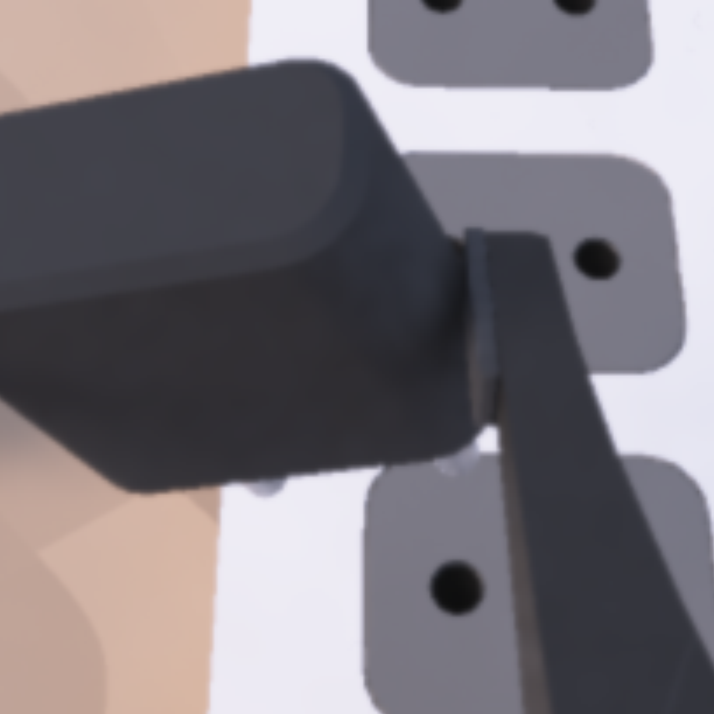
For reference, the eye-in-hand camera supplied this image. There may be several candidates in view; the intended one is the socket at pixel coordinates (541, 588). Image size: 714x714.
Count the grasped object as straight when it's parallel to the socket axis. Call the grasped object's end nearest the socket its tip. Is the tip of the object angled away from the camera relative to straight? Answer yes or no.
yes

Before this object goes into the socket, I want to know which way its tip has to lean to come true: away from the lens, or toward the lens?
Toward the lens

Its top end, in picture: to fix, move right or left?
right

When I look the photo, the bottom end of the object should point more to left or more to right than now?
left

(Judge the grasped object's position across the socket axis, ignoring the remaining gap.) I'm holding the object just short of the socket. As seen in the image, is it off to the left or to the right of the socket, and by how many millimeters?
To the left, 20.5 mm

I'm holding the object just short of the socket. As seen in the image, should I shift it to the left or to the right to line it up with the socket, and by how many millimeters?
To the right, 20.5 mm

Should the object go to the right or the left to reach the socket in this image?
The right
